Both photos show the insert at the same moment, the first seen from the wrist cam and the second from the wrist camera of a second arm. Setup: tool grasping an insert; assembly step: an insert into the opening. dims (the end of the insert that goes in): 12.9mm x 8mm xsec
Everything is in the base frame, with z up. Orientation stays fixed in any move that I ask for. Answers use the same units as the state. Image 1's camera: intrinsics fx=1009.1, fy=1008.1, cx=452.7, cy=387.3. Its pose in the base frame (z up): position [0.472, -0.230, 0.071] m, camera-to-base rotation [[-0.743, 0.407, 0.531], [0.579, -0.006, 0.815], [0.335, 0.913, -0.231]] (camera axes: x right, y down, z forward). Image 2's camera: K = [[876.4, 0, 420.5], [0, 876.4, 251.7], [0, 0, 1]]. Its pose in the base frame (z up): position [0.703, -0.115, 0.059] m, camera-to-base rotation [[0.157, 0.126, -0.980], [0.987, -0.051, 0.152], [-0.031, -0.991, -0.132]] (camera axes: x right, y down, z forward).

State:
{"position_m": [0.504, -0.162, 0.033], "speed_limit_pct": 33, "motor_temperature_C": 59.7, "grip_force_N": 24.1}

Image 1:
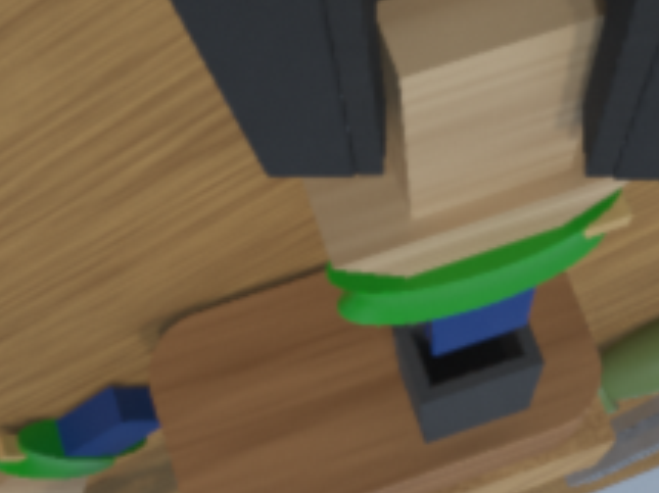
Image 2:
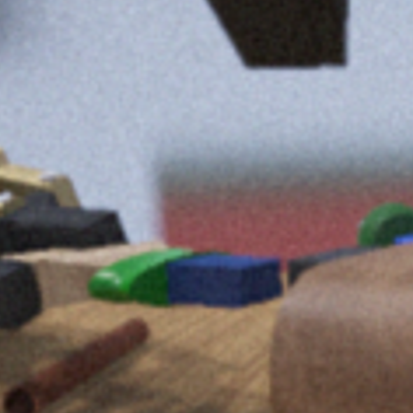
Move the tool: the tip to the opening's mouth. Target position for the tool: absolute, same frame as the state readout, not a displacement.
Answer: [0.512, -0.151, 0.032]
